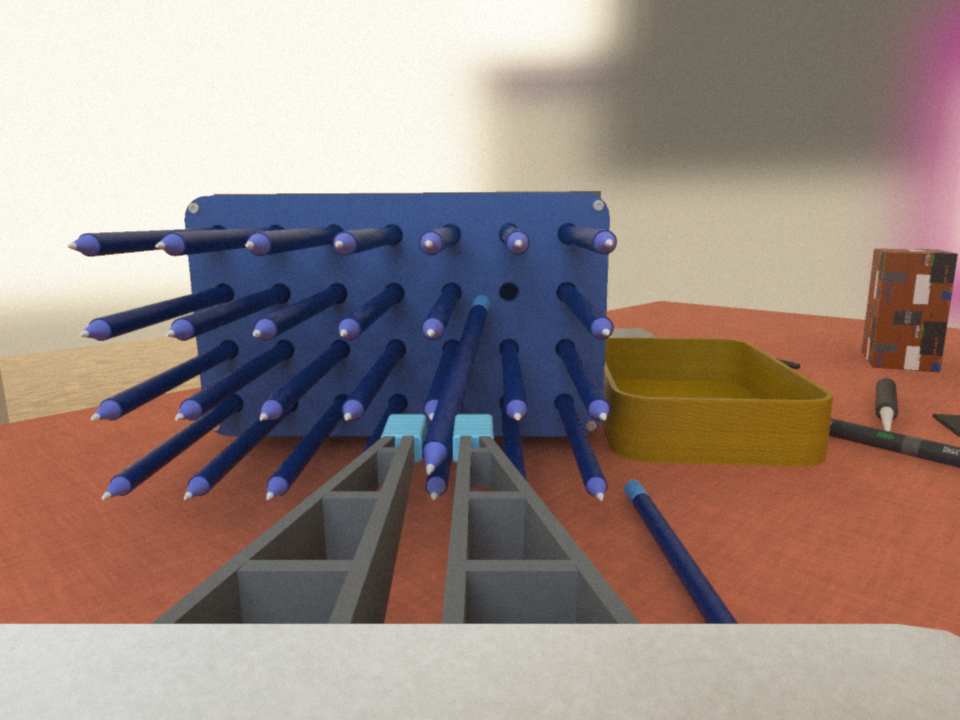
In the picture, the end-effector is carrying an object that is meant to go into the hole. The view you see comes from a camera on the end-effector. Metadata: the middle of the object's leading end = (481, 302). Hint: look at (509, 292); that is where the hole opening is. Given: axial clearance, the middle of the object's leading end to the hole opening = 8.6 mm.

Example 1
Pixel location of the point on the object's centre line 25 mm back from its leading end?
(475, 321)
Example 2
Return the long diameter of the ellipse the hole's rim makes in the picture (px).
19 px
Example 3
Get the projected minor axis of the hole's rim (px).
19 px
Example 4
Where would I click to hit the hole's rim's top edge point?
(509, 282)
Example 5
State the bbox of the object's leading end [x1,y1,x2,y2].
[475, 296, 487, 308]
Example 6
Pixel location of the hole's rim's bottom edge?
(508, 302)
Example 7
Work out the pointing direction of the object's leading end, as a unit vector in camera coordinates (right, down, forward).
[0.10, -0.38, 0.92]
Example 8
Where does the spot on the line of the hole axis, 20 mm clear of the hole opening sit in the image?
(510, 298)
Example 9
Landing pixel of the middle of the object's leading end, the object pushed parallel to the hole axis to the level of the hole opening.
(482, 300)
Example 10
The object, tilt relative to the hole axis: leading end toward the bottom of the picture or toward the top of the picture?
Up
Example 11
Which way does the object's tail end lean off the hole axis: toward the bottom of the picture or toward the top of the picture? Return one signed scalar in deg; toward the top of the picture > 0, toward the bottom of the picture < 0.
-10
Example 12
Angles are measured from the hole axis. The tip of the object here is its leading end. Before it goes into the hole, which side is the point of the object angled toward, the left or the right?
It's angled toward the right.
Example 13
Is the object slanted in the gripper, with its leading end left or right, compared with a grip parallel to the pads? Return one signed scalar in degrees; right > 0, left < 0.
6
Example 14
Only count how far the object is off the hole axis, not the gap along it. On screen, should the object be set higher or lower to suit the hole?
higher
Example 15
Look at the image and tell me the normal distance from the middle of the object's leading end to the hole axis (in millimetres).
12.7 mm
